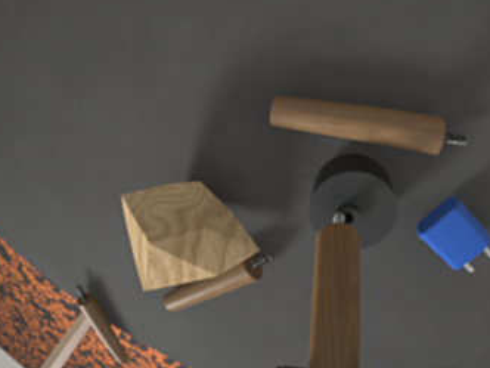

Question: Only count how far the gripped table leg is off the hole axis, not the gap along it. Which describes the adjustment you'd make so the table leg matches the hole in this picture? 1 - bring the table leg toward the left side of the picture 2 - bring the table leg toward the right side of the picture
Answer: 2
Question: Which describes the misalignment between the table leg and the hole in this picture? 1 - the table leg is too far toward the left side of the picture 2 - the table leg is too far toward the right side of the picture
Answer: 1
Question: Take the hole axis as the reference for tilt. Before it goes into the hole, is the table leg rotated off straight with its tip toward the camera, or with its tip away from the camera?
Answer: It's rotated with its tip toward the camera.
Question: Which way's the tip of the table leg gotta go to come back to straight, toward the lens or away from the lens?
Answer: Away
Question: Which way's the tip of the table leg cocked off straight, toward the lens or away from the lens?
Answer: Toward
